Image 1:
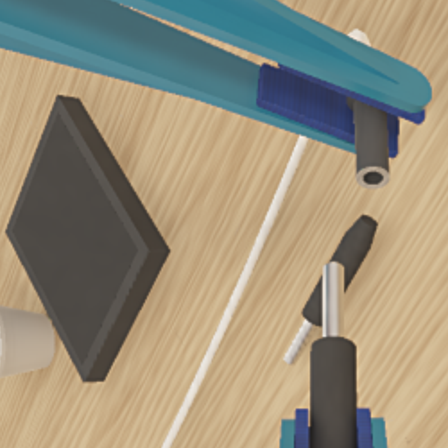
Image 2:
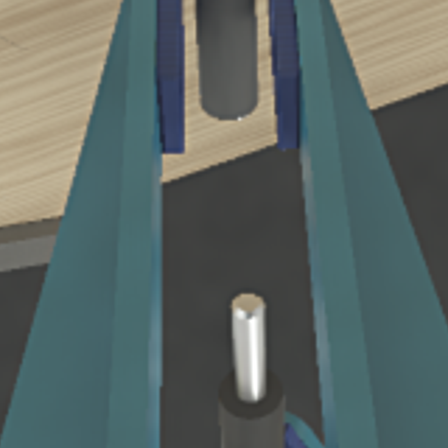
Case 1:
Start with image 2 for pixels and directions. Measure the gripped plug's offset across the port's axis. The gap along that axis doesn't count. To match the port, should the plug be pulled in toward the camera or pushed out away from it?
Pushed out

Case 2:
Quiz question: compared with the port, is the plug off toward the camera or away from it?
Toward it

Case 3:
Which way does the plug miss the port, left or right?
right
